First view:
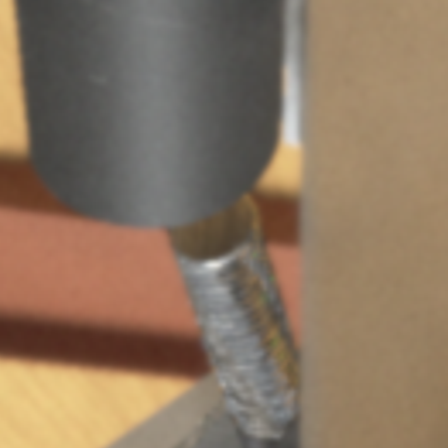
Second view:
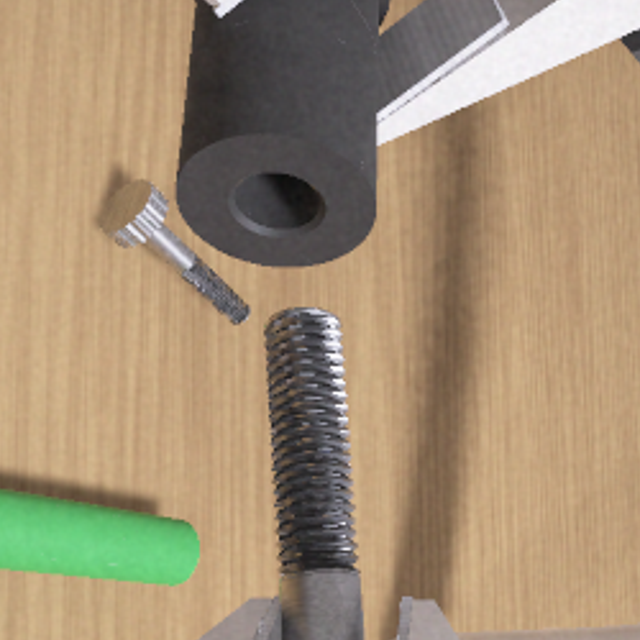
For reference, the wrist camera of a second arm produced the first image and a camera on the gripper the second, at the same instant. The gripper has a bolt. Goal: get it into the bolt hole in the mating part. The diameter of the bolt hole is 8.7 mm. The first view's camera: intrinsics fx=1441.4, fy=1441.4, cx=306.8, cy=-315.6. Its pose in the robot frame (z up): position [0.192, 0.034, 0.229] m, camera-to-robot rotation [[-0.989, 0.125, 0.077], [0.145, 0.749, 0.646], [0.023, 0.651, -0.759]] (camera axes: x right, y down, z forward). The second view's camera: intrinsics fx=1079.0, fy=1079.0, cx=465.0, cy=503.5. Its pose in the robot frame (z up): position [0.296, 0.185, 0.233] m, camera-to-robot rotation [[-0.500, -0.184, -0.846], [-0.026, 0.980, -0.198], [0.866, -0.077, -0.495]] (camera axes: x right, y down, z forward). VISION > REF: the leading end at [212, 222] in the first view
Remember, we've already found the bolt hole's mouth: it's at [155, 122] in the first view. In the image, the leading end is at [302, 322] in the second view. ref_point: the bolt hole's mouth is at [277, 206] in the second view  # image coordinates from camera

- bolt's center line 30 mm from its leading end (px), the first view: [275, 418]
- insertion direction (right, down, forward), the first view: [0.03, -0.85, -0.52]
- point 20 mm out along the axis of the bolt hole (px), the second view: [267, 372]
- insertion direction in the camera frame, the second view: [-0.03, -0.91, 0.42]
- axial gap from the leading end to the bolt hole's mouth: 11.8 mm
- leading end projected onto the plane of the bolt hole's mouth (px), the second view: [306, 229]
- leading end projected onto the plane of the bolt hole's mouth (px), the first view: [211, 125]
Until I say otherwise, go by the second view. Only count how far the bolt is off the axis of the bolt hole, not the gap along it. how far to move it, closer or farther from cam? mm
closer, 3.2 mm
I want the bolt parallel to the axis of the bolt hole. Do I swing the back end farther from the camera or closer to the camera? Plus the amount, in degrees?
closer, 10°
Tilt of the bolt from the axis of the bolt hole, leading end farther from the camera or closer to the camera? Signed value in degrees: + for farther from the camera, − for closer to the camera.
-10
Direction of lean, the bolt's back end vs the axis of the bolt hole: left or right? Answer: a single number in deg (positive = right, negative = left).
6
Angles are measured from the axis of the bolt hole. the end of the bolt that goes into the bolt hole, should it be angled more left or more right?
right
